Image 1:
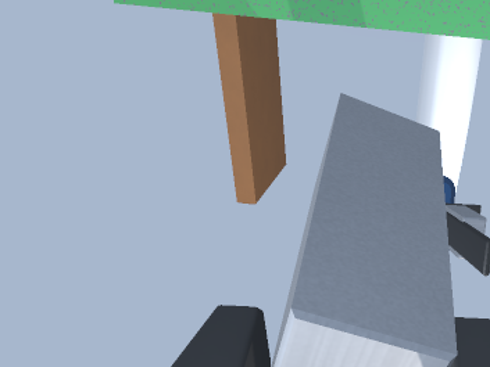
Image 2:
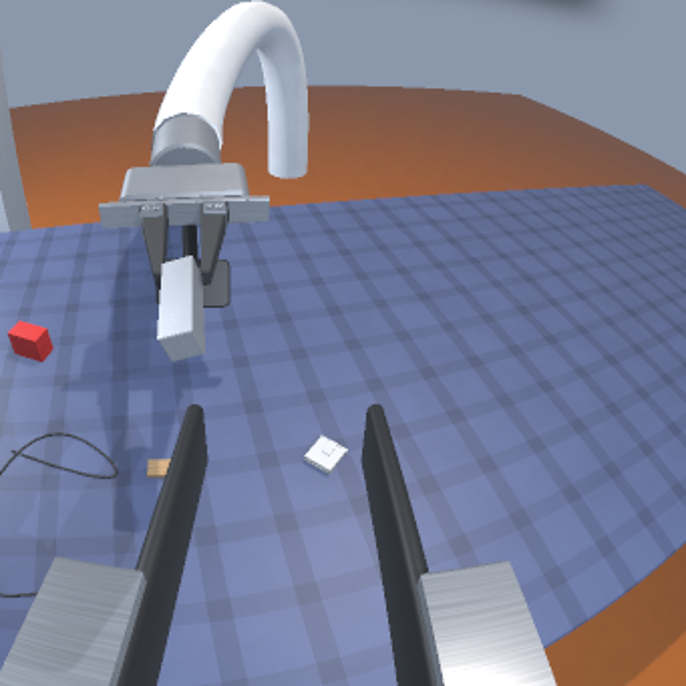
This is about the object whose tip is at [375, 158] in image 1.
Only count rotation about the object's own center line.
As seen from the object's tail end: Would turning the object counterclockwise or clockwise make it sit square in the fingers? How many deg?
17.0° counterclockwise
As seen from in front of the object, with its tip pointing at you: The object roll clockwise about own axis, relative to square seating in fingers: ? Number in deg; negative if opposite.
-17.0
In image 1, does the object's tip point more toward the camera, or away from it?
Away
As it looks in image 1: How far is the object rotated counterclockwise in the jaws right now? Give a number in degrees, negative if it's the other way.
-17.0
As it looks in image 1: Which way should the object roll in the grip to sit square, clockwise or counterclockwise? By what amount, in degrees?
17.0° counterclockwise
